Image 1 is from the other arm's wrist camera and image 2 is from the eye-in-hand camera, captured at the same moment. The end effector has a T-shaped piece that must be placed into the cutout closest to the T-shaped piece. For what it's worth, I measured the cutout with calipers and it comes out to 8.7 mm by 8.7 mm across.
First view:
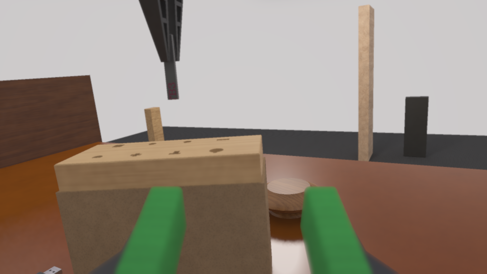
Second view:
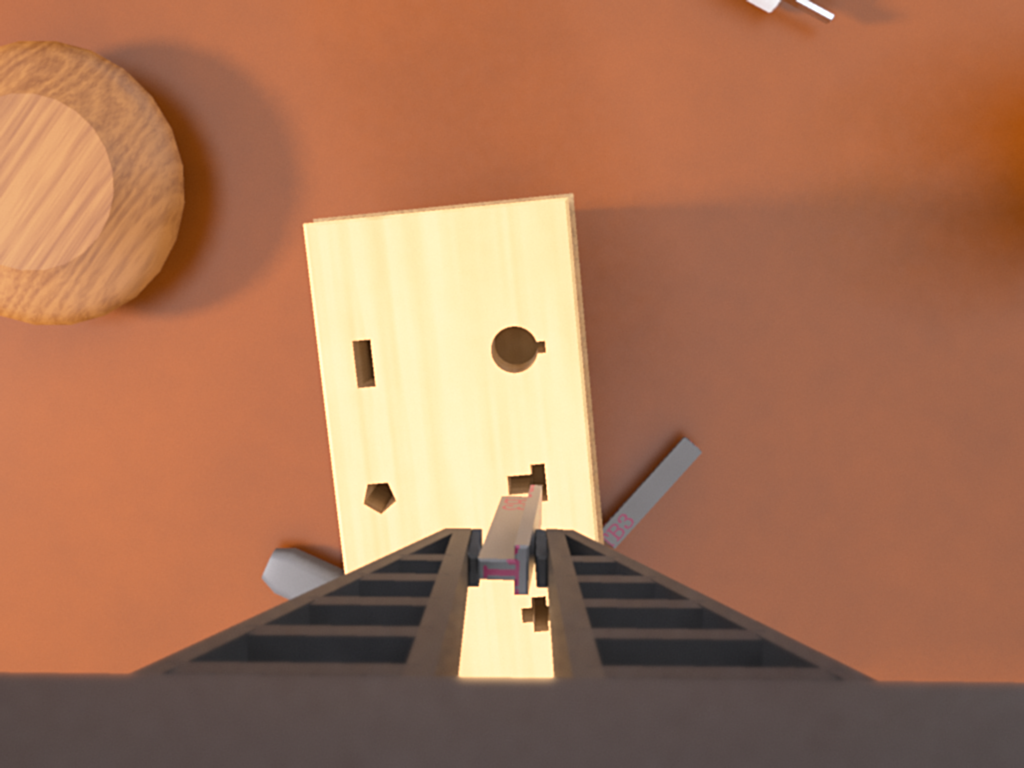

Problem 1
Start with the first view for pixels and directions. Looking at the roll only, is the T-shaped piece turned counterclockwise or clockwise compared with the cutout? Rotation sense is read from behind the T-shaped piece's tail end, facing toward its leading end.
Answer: Clockwise
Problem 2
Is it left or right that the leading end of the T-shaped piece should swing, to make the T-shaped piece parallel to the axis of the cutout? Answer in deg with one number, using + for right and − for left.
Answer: 1.4
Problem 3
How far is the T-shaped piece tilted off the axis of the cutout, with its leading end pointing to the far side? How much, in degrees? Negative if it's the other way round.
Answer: -2.2
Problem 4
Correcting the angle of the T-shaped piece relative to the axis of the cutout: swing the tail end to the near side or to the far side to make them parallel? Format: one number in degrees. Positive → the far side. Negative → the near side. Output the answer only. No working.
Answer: -2.2
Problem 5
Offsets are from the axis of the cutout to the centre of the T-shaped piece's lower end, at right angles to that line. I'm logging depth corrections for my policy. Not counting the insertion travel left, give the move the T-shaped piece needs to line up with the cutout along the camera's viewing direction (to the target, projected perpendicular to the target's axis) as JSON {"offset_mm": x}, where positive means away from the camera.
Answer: {"offset_mm": 1.3}
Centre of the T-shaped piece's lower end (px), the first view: (175, 99)
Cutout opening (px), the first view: (175, 152)
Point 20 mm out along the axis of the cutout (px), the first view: (172, 125)
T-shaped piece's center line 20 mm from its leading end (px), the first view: (172, 70)
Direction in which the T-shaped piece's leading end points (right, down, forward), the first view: [0.06, 0.98, 0.17]
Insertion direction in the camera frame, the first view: [0.08, 0.97, 0.22]
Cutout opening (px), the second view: (527, 484)
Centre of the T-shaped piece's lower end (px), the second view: (521, 504)
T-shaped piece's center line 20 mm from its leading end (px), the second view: (514, 530)
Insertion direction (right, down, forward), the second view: [0.03, -0.13, 0.99]
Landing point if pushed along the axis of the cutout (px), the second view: (525, 464)
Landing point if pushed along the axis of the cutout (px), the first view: (181, 152)
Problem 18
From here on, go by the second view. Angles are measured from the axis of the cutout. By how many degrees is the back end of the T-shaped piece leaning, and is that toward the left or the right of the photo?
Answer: 2.6°, toward the left.
